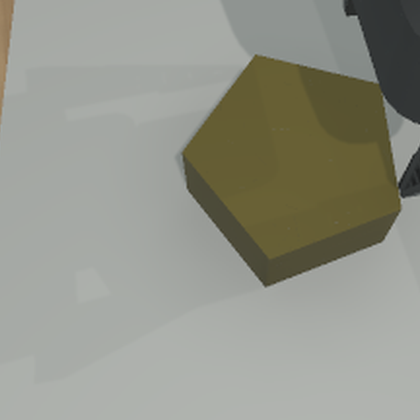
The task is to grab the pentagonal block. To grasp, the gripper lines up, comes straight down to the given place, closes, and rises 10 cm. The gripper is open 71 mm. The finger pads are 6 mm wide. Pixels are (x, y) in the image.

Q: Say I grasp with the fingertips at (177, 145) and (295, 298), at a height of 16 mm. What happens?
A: It's held firmly, and lifts cleanly.
